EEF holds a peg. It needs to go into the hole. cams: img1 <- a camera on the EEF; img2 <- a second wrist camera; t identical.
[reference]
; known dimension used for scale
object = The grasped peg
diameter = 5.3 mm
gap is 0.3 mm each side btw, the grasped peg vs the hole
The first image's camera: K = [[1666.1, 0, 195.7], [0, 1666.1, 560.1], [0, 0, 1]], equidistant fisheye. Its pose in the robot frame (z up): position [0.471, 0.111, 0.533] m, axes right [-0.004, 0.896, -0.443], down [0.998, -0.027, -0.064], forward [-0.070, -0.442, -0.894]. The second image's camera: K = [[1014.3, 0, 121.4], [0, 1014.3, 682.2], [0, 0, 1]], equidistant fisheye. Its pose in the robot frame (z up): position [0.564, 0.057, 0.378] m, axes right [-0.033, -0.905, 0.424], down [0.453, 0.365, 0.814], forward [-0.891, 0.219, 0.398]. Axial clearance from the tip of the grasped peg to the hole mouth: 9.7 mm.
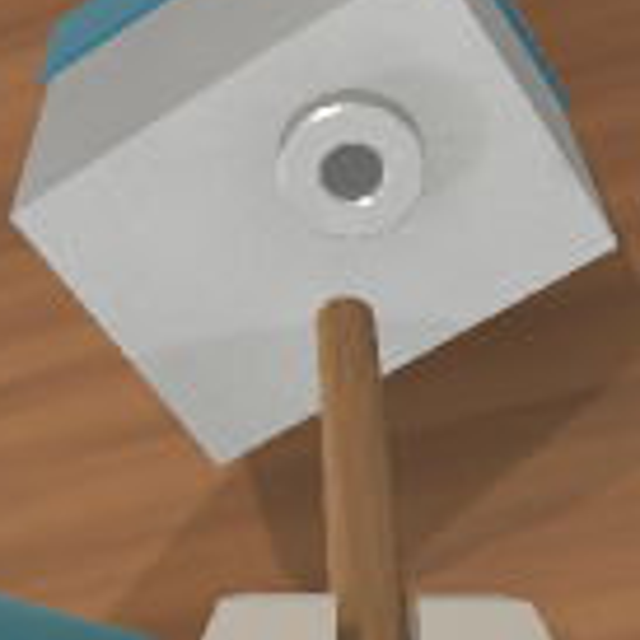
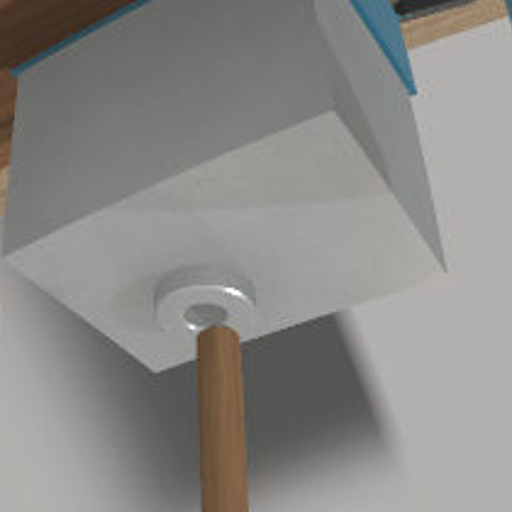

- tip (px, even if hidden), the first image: x=345, y=318
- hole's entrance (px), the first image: x=353, y=174
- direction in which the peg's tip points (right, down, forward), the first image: [0.04, -0.59, 0.81]
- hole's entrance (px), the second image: x=205, y=317
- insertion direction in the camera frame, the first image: [0.03, -0.61, 0.79]
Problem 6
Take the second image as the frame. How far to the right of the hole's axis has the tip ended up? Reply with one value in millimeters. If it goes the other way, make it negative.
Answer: 1.5
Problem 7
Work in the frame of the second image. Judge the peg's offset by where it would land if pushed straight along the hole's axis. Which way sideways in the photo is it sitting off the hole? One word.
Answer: right
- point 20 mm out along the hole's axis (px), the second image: x=209, y=446
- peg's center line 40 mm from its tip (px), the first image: x=366, y=586
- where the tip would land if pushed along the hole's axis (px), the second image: x=214, y=273
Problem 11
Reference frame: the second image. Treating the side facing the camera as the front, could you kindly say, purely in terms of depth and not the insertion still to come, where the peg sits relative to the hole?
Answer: In front of it
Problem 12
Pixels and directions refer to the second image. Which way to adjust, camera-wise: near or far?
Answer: Far.
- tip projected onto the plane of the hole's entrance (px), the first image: x=341, y=269
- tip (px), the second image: x=217, y=334
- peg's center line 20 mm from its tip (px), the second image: x=223, y=481
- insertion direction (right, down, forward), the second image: [0.01, -0.97, 0.25]
